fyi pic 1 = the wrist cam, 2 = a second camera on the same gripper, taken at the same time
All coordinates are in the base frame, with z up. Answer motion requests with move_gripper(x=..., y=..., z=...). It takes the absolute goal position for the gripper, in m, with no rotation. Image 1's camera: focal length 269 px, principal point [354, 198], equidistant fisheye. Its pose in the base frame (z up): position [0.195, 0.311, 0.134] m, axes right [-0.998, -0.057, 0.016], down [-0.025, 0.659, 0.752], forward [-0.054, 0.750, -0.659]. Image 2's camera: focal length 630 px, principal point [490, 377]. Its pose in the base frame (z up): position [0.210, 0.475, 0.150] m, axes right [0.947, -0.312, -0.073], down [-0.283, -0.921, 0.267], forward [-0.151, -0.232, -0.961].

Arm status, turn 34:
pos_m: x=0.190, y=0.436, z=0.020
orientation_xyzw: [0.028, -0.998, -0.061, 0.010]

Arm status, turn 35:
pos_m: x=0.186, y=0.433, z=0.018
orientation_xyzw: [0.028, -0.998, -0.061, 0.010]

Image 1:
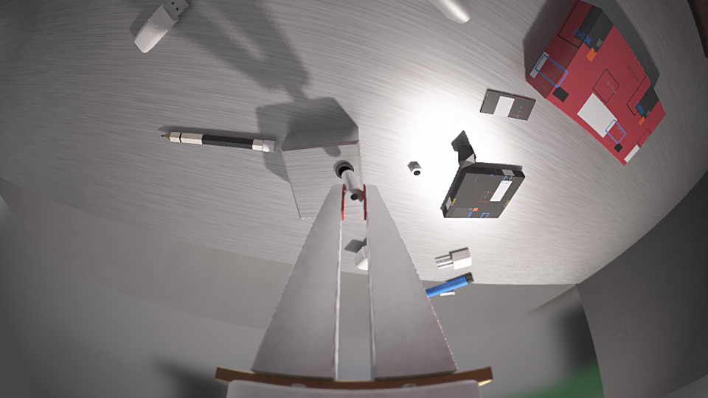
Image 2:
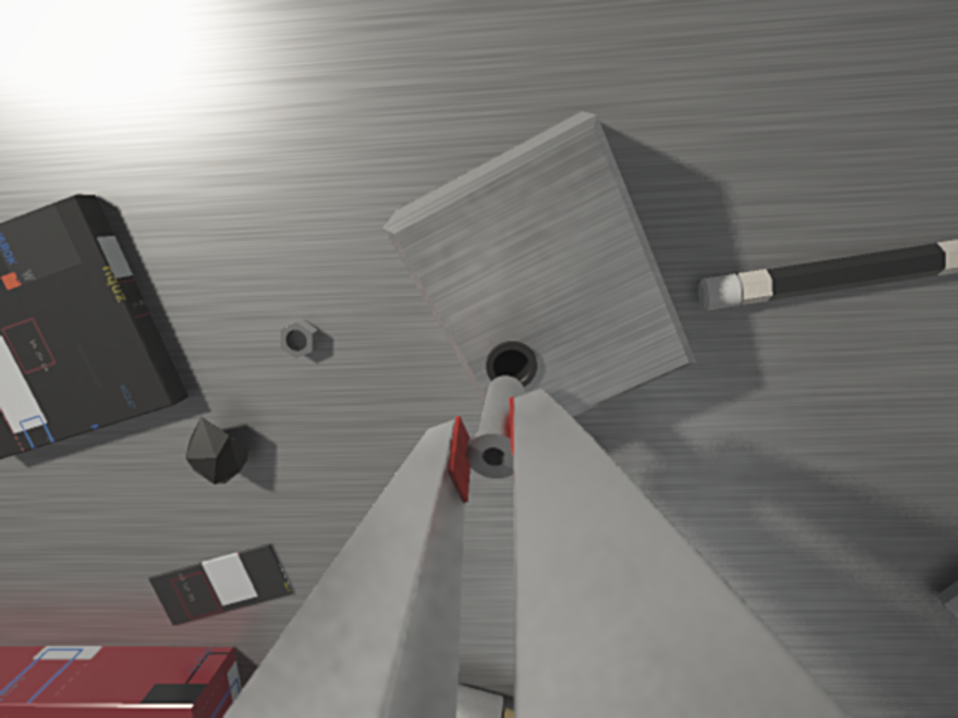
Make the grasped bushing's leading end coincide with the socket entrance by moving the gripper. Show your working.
Now at x=0.186, y=0.433, z=0.018
Move by x=0.002, y=0.004, z=-0.008
x: 0.186 + 0.002 = 0.188
y: 0.433 + 0.004 = 0.437
z: 0.018 - 0.008 = 0.010
Final answer: move_gripper(x=0.188, y=0.437, z=0.010)
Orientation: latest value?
[0.028, -0.998, -0.061, 0.010]
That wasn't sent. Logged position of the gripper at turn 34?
x=0.190, y=0.436, z=0.020
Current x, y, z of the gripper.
x=0.186, y=0.433, z=0.018
